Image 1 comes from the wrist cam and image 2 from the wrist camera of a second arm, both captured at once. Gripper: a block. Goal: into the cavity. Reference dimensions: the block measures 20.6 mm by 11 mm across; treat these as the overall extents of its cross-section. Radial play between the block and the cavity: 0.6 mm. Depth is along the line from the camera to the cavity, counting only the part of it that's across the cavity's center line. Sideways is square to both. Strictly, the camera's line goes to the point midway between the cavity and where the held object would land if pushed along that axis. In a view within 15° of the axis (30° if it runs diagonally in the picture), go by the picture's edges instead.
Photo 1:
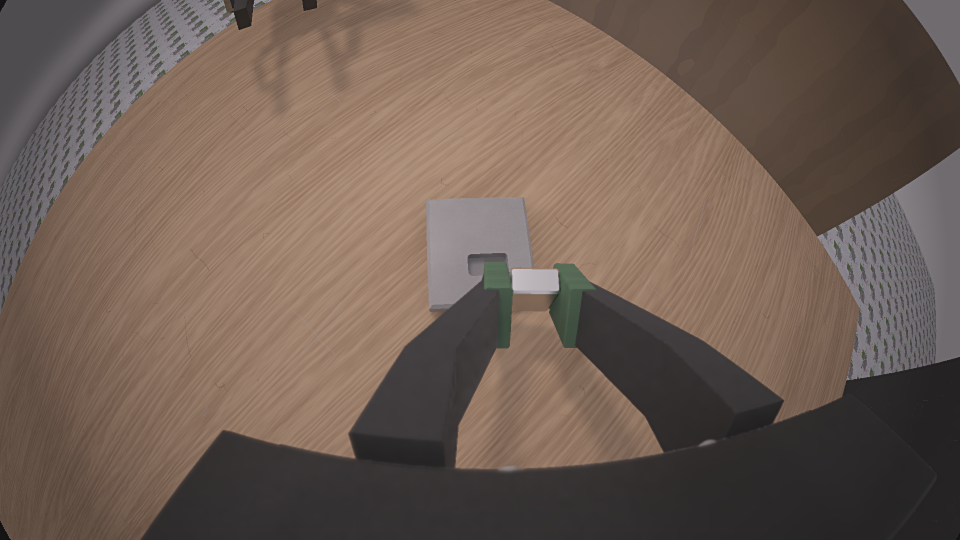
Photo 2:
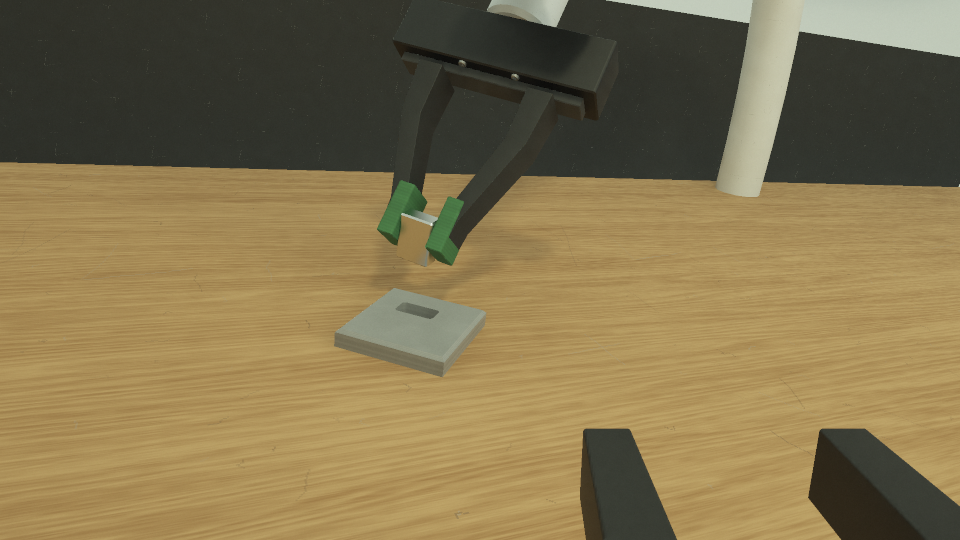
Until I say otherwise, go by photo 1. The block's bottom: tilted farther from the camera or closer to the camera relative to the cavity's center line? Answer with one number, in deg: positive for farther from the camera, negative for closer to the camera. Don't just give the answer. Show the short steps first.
If it were straight, the block would be seen about 18° from end-on
It's seen about 19° from end-on
Its top leans 19 - 18 = 1° farther from the camera, so its bottom points closer to the camera
=> -1

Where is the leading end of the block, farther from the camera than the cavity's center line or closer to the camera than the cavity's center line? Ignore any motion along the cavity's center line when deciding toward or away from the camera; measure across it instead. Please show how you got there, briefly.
Photo 1: bottom at [526, 300], cavity at [488, 264]
Photo 2: bottom at [415, 259], cavity at [417, 310]
Let g be the gap along the axis, d the offset away from photo 1's camera, and s the offset to the right in photo 1
s ≈ 26.0 mm
In photo 1 it looks -10.1 mm out along the axis: 0.34 g + 0.92 d - 0.2 s = -10.1
In photo 2 it looks 29.0 mm out along the axis: 0.91 g - 0.23 d + 0.36 s = 29.0
Solving: g = 18.5 mm, d = -12.2 mm
=> closer

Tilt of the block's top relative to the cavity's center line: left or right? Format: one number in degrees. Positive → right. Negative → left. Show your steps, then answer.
Bottom at [526, 300]
20 mm back along its center line: [532, 286]
If it were straight, that would be at [537, 290]
The difference has a component of 5.6 px left
At about 2.38 px/mm, that's 5.6 / 2.38 = 2.4 mm
Its top leans asin(2.4 / 20) = 7° that way, so its bottom points right
=> -7

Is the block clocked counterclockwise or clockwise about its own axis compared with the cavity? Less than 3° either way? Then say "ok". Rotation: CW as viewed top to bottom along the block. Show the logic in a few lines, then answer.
Across its bottom, its midline runs from [506, 300] to [545, 300]
Matched to the cavity, that would run from [507, 302] to [545, 298]
So it's rolled about 6° clockwise
=> clockwise
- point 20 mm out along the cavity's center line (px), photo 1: [492, 250]
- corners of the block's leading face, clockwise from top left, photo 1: [506, 291], [545, 291], [546, 309], [506, 309]
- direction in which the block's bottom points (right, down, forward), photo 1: [-0.01, 0.39, 0.92]
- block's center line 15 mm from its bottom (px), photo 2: [418, 235]
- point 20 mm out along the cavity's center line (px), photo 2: [420, 276]
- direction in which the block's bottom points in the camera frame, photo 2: [-0.16, 0.87, 0.46]
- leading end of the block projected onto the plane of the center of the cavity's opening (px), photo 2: [412, 289]
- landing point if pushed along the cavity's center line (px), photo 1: [518, 308]

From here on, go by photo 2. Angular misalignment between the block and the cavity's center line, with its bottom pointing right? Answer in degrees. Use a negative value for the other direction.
-2
